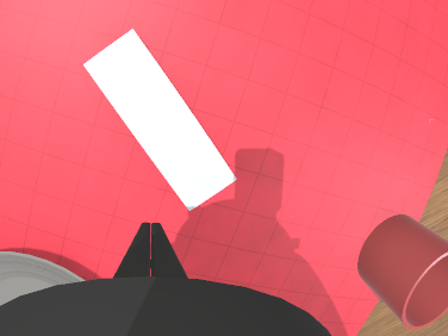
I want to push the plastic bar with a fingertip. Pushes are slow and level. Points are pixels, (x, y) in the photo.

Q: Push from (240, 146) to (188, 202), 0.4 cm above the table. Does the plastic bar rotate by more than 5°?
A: Yes
